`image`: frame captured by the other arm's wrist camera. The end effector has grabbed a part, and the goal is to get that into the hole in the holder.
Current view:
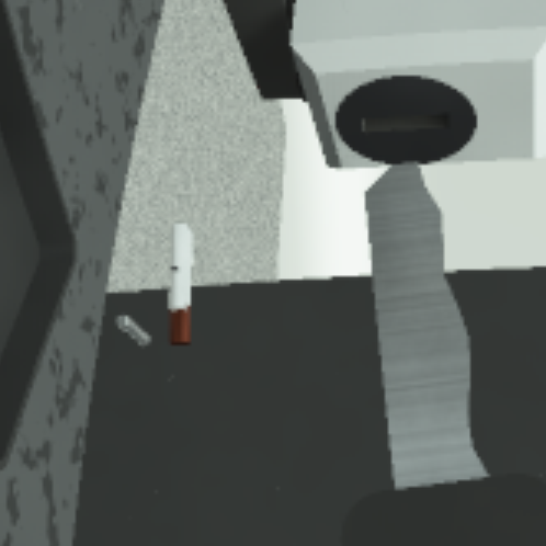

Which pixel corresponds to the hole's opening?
(405, 122)

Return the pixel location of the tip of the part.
(406, 169)

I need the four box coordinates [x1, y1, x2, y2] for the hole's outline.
[361, 113, 450, 132]

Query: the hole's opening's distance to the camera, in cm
10.3 cm

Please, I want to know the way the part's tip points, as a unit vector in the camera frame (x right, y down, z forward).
[-0.11, -0.91, 0.40]

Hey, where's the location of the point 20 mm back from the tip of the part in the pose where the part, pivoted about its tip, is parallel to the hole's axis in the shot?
(403, 346)

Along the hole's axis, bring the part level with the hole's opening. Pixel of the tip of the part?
(406, 122)

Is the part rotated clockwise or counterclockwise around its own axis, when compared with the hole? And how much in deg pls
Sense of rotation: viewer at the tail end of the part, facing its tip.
Clockwise, 2 deg

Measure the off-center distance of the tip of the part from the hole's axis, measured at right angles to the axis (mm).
0 mm
